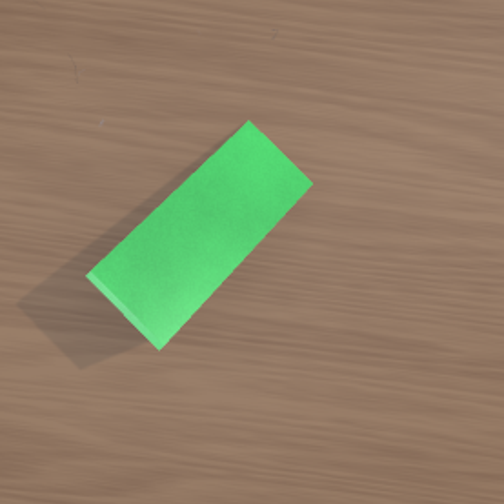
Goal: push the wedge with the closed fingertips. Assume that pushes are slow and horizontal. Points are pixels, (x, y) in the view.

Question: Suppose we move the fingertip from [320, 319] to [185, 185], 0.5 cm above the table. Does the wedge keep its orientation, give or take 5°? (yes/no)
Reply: no
